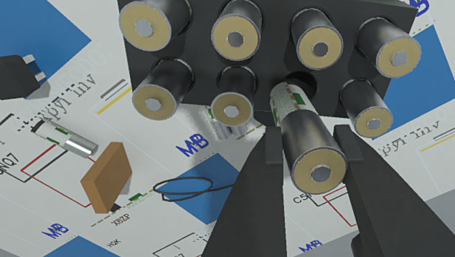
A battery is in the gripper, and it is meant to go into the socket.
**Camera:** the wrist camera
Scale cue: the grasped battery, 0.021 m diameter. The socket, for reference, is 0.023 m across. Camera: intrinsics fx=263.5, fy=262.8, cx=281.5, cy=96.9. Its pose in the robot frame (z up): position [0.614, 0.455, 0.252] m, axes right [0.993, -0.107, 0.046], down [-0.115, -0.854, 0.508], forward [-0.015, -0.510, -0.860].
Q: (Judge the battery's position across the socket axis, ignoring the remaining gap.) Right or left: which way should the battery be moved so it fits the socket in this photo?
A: right

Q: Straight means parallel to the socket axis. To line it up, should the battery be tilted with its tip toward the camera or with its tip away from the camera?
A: Tilt it 7° with its tip toward the camera.

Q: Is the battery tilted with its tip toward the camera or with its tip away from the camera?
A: It's tilted 7° with its tip away from the camera.

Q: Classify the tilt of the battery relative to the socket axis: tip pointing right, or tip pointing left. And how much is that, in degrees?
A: 7° left

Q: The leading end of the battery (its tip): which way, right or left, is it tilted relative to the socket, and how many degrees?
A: Left, 7°

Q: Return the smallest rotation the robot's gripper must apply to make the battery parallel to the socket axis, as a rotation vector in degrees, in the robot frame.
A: [8, -7, 0]

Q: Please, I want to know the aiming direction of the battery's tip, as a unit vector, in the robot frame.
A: [-0.12, -0.13, -0.98]

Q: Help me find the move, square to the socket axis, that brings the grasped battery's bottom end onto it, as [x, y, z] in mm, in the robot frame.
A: [8.2, 1.3, 0.0]

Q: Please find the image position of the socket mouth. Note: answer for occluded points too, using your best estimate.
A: (299, 89)

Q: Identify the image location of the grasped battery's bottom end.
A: (286, 98)

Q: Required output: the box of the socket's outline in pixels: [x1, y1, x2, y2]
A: [280, 72, 317, 105]

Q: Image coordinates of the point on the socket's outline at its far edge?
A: (301, 104)

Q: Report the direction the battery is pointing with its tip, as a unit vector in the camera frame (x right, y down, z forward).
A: [-0.15, -0.37, 0.91]

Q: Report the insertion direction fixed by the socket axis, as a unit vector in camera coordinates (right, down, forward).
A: [-0.05, -0.51, 0.86]

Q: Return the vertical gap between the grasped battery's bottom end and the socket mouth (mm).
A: 6.5

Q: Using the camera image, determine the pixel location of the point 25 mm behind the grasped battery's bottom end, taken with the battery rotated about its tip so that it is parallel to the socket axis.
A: (289, 122)

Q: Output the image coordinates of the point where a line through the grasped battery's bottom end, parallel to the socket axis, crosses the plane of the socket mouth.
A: (286, 92)
